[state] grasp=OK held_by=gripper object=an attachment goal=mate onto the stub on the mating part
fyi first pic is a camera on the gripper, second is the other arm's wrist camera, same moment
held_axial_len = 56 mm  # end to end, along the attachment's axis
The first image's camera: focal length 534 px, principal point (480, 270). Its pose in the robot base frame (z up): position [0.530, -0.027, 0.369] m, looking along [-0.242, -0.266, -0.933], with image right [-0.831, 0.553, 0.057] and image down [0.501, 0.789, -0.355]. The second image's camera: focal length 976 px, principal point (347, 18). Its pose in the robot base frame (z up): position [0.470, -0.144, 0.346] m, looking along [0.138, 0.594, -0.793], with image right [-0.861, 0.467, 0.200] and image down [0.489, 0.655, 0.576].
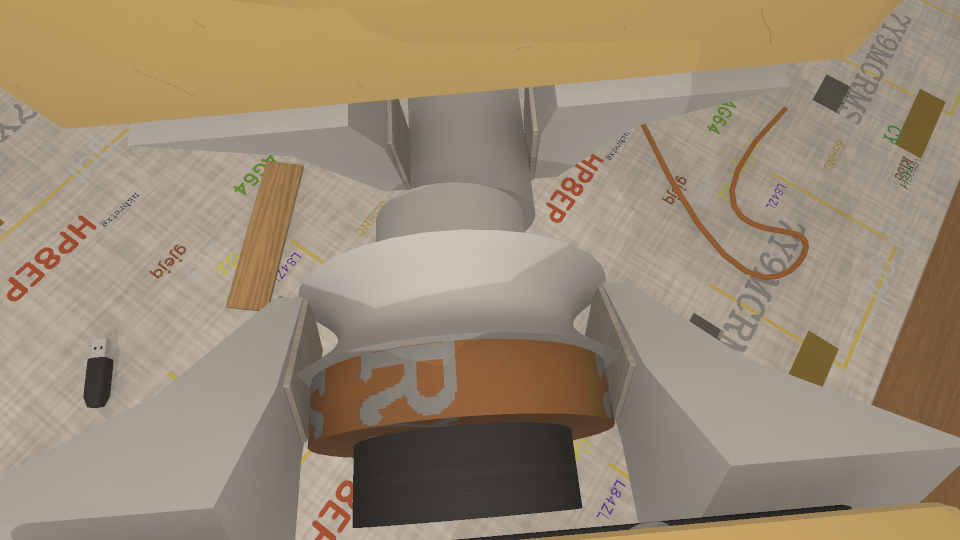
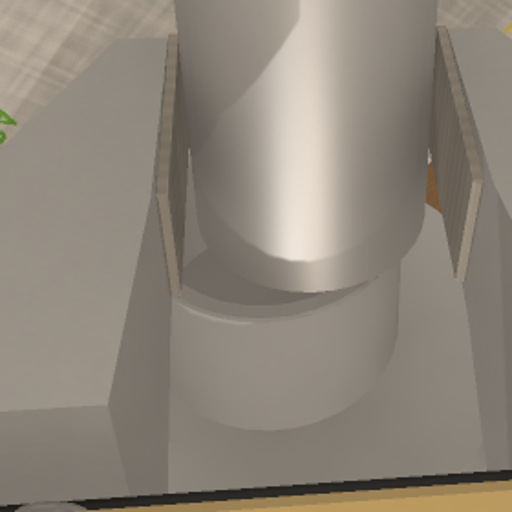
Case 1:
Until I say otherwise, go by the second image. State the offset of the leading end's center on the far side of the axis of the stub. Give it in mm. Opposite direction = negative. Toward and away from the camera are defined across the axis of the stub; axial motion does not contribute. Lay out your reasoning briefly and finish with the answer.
The second image: leading end at (268, 214), stub at (311, 205)
The first image: leading end at (450, 221), stub at (473, 221)
Let g be the gap along the axis, d the offset away from the second image's camera, and s the offset to the right in the second image
s ≈ -4.9 mm
In the second image it looks 0.9 mm out along the axis: 0.73 g - 0.68 d - 0.02 s = 0.9
In the first image it looks -0.2 mm out along the axis: 0.87 g + 0.49 d - 0.02 s = -0.2
Solving: g = 0.2 mm, d = -1.0 mm
So: -1.0
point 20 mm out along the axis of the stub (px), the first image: (481, 310)
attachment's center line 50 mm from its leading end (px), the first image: (466, 478)
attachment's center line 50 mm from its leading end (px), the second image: (283, 476)
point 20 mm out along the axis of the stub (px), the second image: (314, 323)
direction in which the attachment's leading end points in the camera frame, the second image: [0.00, -0.85, -0.53]
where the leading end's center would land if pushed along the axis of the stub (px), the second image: (268, 213)
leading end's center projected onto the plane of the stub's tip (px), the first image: (450, 221)
